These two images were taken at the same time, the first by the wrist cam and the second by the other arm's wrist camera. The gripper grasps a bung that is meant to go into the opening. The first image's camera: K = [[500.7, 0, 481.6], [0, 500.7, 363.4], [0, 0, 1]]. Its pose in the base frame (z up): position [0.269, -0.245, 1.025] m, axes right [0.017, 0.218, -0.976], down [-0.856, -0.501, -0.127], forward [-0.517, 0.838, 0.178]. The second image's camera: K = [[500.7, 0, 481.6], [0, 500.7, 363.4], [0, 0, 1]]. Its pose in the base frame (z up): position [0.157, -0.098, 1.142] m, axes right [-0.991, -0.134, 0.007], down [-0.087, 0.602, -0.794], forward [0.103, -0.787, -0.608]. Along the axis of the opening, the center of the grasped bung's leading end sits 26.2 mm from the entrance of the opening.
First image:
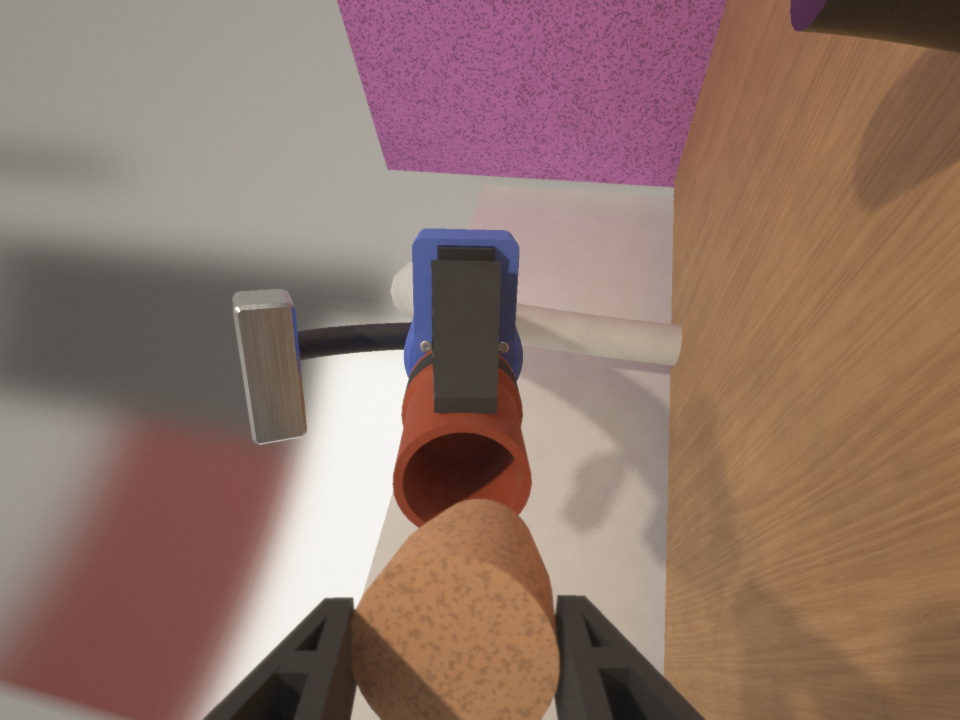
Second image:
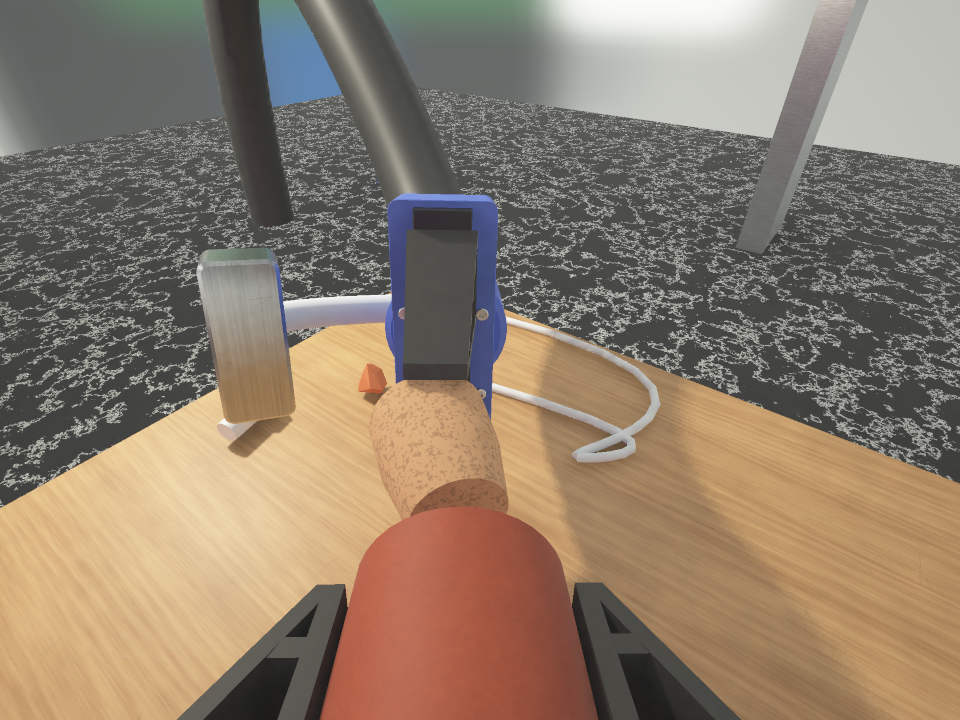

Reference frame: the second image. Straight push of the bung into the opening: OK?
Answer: Not yet. Tilt the bung's rear end 15° right and 11° away from the camera, pivoting on its leading end. Move the bung 4 mm toward the camera. Then guide it straight in.
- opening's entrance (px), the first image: (462, 484)
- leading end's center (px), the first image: (481, 550)
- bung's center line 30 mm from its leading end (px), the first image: (457, 632)
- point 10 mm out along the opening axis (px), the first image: (462, 507)
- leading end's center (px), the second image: (459, 516)
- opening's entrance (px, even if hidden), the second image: (460, 591)
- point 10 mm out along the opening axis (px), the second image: (461, 551)
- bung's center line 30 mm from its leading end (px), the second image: (432, 434)
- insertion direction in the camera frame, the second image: [0.03, 0.39, -0.92]
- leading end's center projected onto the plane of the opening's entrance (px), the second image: (458, 608)
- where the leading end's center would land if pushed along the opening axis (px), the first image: (478, 483)
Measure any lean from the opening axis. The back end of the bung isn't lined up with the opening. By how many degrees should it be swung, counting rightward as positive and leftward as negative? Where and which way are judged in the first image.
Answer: +10°
